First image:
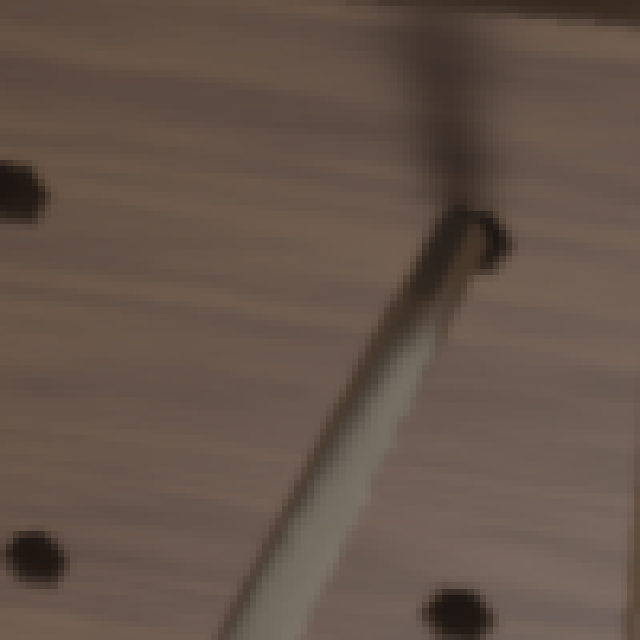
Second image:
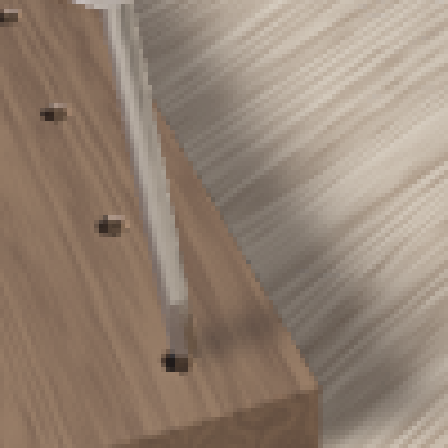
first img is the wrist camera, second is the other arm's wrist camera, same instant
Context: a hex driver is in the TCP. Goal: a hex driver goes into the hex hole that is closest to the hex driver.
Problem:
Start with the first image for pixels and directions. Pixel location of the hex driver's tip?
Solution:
(459, 235)

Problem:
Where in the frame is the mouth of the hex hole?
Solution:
(473, 241)

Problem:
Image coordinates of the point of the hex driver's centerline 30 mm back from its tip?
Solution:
(315, 523)

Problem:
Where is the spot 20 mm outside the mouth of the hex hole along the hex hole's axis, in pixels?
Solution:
(417, 408)

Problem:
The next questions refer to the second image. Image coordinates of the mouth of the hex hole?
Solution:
(178, 360)

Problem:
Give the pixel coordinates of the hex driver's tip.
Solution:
(183, 348)

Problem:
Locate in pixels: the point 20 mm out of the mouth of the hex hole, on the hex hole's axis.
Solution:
(172, 254)

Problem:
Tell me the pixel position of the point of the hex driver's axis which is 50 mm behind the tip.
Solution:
(123, 41)

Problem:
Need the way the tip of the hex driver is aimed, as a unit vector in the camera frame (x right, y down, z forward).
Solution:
[0.17, 0.76, 0.62]

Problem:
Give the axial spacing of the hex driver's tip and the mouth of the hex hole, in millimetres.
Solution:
1.2 mm

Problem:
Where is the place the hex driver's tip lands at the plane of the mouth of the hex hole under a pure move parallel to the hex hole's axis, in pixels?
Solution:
(184, 354)

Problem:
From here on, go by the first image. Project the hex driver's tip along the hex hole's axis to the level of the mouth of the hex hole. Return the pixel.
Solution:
(463, 225)

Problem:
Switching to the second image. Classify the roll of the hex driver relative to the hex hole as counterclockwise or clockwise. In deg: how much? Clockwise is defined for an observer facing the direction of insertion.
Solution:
Can't tell exactly from this view: somewhere between 13° clockwise and 14° counterclockwise. A closer look or another angle would help.

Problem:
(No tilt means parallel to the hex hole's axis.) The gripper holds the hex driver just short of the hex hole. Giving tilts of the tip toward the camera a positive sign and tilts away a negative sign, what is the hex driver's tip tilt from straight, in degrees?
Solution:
+4°

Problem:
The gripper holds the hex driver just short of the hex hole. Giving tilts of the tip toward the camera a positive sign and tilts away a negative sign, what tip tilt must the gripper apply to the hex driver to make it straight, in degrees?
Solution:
-4°

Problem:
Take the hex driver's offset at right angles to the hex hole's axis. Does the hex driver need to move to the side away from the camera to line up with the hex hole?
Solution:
No

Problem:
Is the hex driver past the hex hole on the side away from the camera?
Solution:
Yes

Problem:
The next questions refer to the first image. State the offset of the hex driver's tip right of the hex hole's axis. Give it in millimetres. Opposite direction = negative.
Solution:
-0.9
